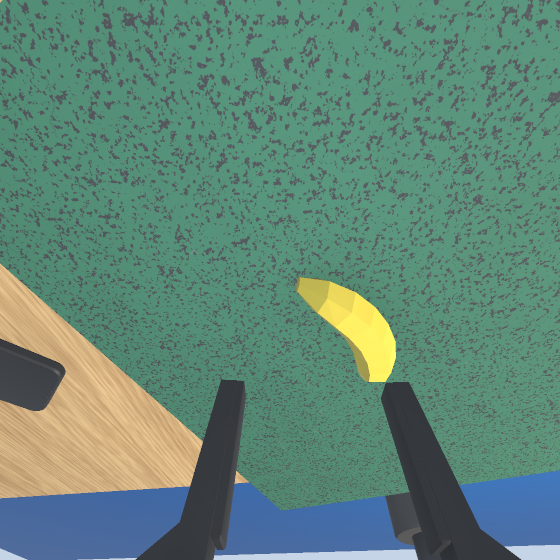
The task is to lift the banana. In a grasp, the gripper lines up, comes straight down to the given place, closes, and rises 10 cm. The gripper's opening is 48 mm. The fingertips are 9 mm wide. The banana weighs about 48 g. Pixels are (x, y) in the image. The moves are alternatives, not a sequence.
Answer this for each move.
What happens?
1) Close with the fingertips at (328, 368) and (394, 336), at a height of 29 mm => The fingers miss it, and close on air.
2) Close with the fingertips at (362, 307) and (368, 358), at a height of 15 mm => A finger hits the banana on the way in.
